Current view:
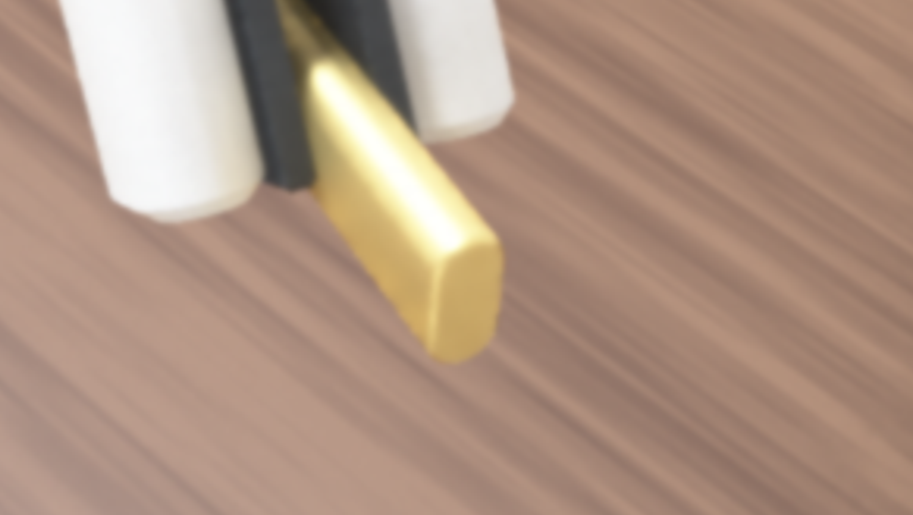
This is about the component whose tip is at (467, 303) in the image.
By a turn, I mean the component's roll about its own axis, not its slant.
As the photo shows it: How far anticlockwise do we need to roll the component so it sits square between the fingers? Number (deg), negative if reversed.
4
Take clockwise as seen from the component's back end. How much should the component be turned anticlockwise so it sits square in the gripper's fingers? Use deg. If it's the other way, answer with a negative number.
-4
